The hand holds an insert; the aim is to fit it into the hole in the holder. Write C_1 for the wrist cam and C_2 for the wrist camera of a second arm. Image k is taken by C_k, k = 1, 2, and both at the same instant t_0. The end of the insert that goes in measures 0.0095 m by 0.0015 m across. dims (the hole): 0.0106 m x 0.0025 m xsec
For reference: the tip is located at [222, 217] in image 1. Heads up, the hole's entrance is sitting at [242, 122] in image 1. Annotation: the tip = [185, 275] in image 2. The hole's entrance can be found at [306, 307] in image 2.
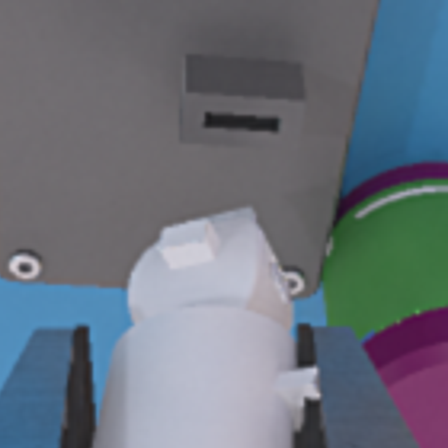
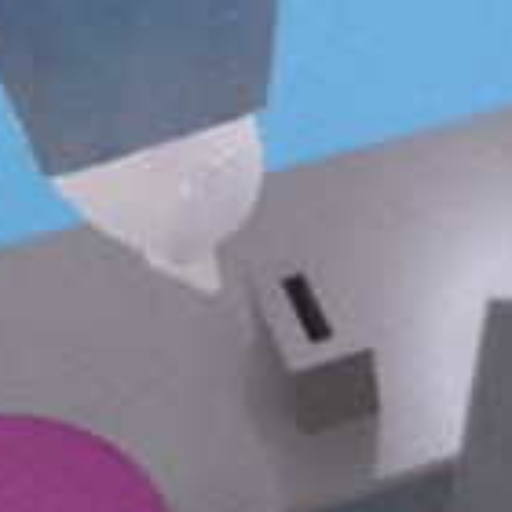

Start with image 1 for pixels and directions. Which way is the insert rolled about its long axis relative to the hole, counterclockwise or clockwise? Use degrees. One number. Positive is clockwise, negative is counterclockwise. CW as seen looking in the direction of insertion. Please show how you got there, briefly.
Across its tip, its midline runs from [192, 224] to [252, 210]
Matched to the hole, that would run from [190, 213] to [254, 222]
So it's rolled about 28° counterclockwise
Answer: -28
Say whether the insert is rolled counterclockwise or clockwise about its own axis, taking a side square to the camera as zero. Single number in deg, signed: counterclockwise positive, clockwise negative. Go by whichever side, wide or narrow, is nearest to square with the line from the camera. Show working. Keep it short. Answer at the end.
Across its tip, its midline runs from [192, 224] to [252, 210]
Square to the camera, that would run from [190, 213] to [254, 221]
So it's rolled about 28° counterclockwise
Answer: 28
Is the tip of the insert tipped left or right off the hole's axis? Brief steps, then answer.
Tip at [222, 217]
30 mm back along its center line: [200, 381]
If it were straight, that would be at [228, 378]
The difference has a component of 28.1 px left
At about 8.27 px/mm, that's 28.1 / 8.27 = 3.4 mm
Its rear end leans asin(3.4 / 30) = 7° that way, so its tip points right
Answer: right
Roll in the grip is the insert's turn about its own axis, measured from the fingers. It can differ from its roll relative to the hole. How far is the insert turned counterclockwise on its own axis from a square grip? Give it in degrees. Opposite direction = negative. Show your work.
Across its tip, its midline runs from [192, 224] to [252, 210]
Square in the fingers, that would run from [190, 215] to [255, 219]
So it's rolled about 23° counterclockwise
Answer: 23
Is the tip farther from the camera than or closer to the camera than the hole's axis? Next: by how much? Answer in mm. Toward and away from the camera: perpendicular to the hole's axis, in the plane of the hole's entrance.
10.8 mm farther
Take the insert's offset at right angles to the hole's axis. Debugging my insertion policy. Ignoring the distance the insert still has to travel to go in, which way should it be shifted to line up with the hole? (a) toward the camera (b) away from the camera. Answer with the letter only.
a
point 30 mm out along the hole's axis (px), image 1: [251, 269]
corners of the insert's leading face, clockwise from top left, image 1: [190, 221], [251, 206], [254, 213], [194, 228]
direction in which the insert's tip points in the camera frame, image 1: [0.10, -0.65, 0.75]
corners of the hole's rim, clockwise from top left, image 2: [279, 279], [302, 272], [334, 336], [310, 344]
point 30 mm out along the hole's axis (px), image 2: [269, 72]
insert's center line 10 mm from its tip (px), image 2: [161, 194]
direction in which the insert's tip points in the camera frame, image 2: [0.08, 0.78, 0.61]
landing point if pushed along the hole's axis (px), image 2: [196, 328]
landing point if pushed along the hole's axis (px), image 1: [221, 184]
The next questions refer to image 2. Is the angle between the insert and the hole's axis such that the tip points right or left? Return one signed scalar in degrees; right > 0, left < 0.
3
